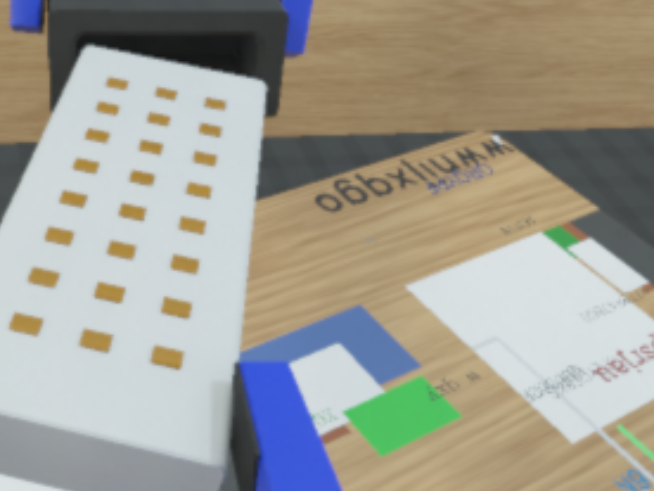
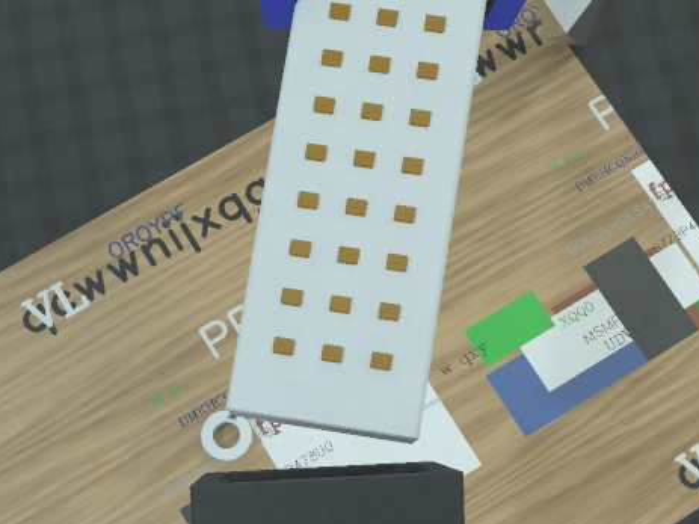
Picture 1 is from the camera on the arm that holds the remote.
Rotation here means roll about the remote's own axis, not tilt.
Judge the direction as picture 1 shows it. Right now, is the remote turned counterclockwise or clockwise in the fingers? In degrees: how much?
clockwise, 7°

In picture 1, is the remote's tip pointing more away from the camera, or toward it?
away

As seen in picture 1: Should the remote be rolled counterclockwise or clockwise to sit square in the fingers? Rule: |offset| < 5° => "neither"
counterclockwise
